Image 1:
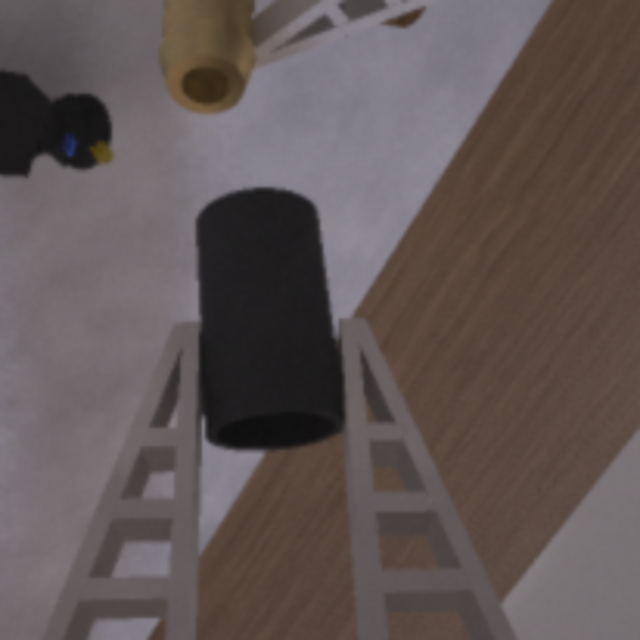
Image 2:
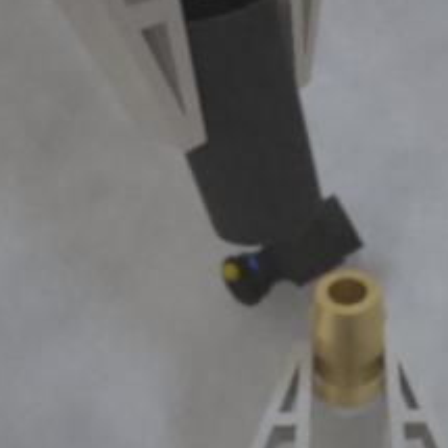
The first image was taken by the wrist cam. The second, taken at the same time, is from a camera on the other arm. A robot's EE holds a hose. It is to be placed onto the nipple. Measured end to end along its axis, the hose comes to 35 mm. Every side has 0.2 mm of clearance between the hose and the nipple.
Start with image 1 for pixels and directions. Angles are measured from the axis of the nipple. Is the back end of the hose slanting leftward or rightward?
It slants rightward.
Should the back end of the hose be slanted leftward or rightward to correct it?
It should be slanted leftward.
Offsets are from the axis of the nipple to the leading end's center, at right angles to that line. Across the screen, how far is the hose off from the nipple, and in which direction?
9 mm to the right
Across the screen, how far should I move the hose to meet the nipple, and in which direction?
9 mm to the left
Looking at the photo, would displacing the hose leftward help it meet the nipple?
Yes
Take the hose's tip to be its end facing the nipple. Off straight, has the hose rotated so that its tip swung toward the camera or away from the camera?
Toward the camera
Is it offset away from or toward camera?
Away
